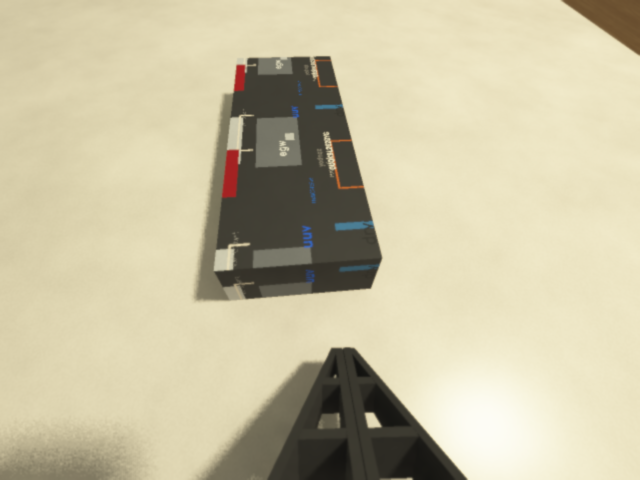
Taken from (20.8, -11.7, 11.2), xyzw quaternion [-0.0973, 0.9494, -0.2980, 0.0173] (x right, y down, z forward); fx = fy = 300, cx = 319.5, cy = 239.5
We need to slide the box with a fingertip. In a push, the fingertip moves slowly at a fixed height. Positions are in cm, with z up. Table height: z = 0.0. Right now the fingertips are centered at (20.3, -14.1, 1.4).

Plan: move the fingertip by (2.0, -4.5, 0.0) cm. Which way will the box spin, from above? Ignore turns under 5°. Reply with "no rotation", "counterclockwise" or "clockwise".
no rotation

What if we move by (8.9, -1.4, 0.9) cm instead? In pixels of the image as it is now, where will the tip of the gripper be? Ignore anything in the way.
(92, 253)

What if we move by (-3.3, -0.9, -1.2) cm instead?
(434, 360)

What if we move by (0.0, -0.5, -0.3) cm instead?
(343, 345)

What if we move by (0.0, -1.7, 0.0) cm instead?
(349, 306)

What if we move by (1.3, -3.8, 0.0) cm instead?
(325, 250)
